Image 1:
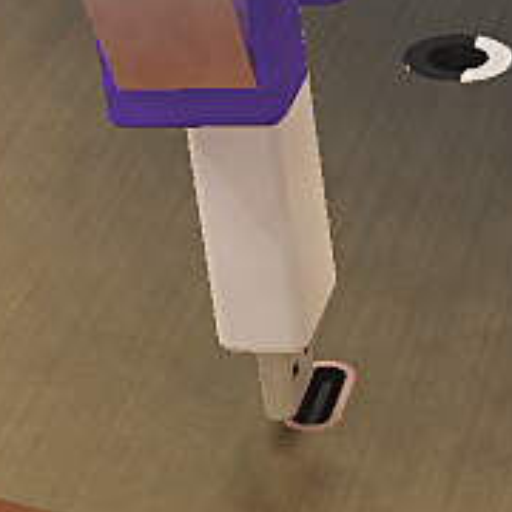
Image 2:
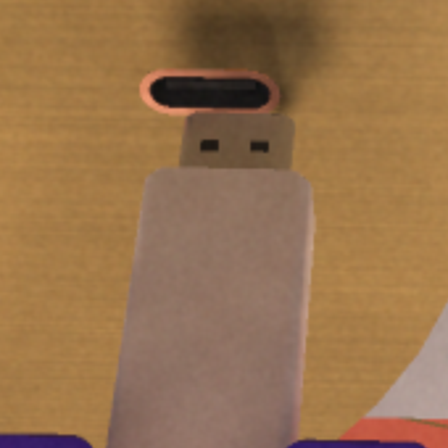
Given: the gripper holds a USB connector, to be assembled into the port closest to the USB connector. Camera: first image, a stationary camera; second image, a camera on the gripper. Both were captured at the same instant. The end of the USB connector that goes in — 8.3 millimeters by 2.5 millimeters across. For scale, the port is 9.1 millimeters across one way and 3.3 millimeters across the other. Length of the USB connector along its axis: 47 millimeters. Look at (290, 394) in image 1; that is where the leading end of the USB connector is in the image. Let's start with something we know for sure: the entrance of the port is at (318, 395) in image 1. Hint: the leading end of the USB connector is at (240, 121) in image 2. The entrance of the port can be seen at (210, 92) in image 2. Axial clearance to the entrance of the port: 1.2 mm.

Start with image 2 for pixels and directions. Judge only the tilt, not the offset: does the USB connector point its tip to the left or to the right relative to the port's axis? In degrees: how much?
1° left
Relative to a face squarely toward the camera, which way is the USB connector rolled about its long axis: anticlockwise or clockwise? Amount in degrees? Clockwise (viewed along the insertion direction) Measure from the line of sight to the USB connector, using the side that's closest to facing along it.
9° anticlockwise
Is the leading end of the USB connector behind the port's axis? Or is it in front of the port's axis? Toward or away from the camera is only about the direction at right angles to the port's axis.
Behind
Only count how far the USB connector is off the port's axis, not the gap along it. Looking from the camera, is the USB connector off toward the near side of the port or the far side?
Far side
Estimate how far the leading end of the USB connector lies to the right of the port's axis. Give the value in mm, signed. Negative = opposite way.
2.5
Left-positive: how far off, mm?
-2.5 mm
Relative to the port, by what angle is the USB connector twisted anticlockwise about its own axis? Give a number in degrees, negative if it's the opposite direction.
0
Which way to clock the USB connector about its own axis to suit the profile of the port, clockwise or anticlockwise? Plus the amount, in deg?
0°
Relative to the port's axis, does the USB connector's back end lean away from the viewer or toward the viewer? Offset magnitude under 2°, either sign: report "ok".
Away
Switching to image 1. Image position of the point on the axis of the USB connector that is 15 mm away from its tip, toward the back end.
(266, 224)
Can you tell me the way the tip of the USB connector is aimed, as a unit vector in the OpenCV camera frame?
[0.14, 0.93, 0.33]
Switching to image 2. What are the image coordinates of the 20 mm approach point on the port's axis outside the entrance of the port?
(179, 301)
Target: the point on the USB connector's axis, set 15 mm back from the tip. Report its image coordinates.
(221, 288)
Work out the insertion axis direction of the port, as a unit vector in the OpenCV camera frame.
[0.02, -0.77, 0.63]
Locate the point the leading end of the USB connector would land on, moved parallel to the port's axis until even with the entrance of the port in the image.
(241, 109)
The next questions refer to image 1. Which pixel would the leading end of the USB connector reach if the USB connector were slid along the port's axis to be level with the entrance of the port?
(291, 408)
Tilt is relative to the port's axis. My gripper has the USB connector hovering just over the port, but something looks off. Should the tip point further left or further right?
Further left.
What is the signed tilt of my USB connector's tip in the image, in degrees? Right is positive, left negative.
5°
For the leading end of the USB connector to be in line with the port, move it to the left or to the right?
Right
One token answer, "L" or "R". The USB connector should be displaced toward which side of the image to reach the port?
R
